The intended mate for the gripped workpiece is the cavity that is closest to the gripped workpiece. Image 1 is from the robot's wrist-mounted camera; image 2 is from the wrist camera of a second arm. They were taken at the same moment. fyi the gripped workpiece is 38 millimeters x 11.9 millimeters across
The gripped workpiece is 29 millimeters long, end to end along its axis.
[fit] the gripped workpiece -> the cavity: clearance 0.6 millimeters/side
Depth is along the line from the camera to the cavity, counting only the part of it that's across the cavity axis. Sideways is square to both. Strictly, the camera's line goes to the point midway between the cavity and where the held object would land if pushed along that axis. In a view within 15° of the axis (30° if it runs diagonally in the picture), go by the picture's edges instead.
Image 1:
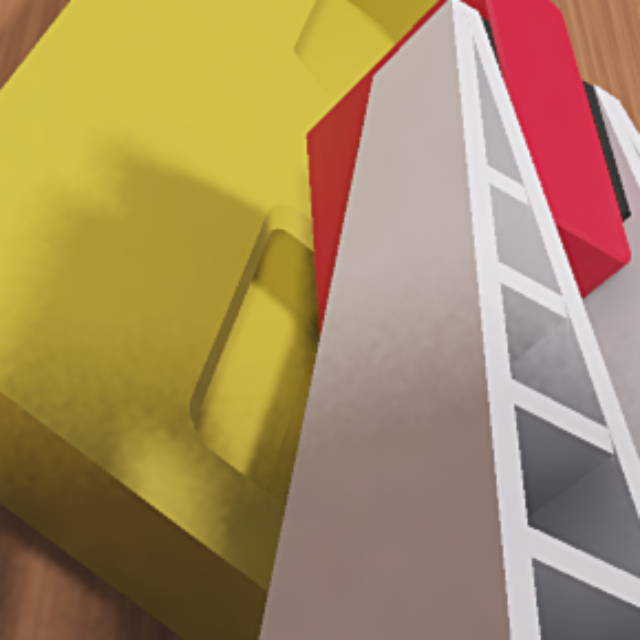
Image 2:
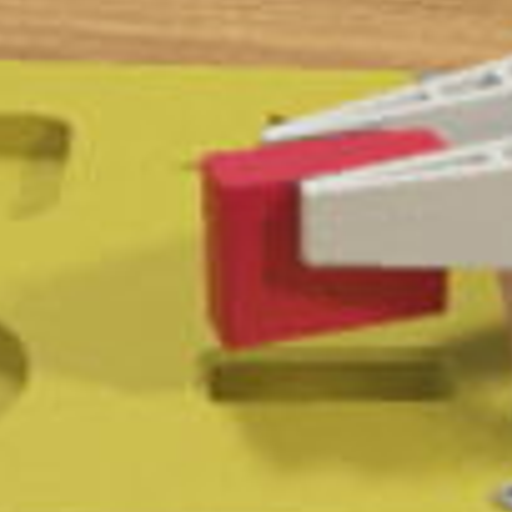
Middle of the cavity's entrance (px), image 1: (295, 344)
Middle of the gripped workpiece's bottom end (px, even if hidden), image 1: (356, 272)
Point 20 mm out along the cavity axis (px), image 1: (415, 234)
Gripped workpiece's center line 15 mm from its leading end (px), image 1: (453, 184)
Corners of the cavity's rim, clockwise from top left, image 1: (285, 211), (371, 279), (306, 505), (201, 425)
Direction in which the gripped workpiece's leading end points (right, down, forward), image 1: [-0.58, 0.62, 0.52]
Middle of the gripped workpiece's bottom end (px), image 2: (329, 315)
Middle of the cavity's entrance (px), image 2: (328, 373)
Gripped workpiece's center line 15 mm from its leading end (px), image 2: (329, 234)
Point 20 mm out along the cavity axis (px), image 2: (329, 269)
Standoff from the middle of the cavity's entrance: 12 mm
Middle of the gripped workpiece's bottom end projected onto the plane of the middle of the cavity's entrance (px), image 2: (328, 377)
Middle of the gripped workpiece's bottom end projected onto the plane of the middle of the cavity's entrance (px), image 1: (286, 337)

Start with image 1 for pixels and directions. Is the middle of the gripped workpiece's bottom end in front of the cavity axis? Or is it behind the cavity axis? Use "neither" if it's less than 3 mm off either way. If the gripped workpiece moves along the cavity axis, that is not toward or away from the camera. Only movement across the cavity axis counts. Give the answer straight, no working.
neither

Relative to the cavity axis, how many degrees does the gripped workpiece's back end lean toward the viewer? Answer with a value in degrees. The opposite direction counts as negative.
0

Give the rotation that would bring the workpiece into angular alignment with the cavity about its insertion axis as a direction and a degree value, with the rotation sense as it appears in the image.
clockwise 18 deg

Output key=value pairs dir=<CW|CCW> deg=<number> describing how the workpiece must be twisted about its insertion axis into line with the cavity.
dir=CW deg=18

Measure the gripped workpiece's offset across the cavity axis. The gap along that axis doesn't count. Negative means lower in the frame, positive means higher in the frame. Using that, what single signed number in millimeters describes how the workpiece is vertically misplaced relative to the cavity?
+1 mm

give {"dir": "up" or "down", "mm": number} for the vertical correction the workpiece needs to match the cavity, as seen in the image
{"dir": "down", "mm": 1}
